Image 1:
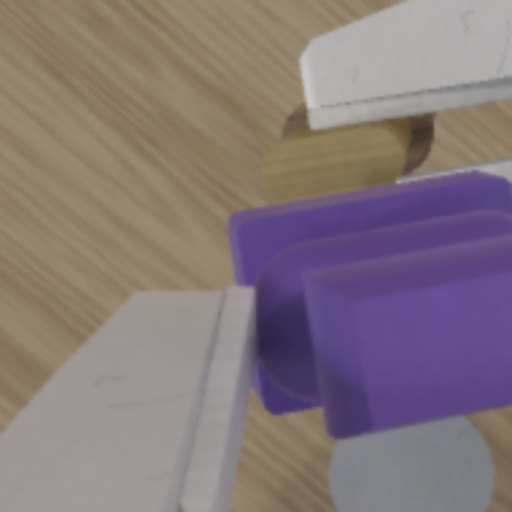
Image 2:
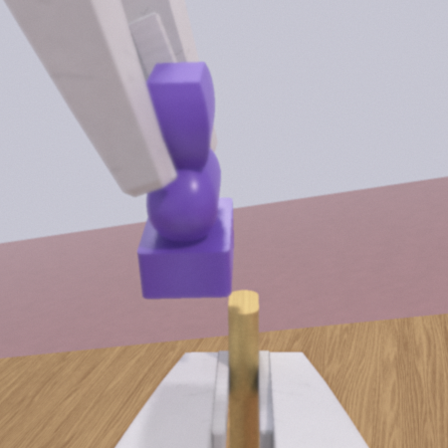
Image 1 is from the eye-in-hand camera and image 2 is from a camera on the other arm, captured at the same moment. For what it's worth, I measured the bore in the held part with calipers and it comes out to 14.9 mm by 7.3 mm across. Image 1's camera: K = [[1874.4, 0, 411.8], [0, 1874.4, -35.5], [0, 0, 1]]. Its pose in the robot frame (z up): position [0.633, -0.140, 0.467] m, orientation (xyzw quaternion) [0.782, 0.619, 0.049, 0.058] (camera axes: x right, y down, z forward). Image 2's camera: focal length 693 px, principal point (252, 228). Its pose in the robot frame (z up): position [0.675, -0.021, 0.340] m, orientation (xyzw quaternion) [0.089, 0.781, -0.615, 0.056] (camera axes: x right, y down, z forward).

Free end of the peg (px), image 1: (333, 165)
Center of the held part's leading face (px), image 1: (370, 280)
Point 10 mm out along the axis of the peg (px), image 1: (327, 172)
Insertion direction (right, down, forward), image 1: [0.01, 0.04, 1.00]
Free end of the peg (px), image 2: (243, 301)
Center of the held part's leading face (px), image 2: (191, 266)
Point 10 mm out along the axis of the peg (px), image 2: (243, 255)
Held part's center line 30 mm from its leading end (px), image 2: (180, 123)
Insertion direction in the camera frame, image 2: [0.00, 0.97, 0.26]
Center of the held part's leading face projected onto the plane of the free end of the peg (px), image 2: (192, 305)
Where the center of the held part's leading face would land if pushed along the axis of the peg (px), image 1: (373, 270)
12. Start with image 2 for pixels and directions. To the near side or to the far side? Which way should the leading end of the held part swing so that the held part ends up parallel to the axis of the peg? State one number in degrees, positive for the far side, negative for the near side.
-11.4
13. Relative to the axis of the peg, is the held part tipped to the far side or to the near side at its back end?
Near side
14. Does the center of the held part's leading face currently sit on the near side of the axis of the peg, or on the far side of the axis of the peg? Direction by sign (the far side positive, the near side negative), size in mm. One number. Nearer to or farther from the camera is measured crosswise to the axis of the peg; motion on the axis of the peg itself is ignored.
-2
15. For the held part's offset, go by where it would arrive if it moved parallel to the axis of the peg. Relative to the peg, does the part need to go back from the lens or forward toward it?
Back from the lens, 2 mm.
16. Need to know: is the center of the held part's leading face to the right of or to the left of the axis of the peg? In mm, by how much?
Left, 11 mm
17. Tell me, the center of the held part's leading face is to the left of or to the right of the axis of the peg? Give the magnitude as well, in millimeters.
Left, 11 mm
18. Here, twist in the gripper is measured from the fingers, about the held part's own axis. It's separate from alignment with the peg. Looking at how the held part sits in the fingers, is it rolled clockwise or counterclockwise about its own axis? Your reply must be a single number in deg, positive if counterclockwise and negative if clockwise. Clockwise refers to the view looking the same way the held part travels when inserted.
+9.1
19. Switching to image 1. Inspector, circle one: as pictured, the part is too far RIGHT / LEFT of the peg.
Right
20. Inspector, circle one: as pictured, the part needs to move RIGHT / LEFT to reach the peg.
Left
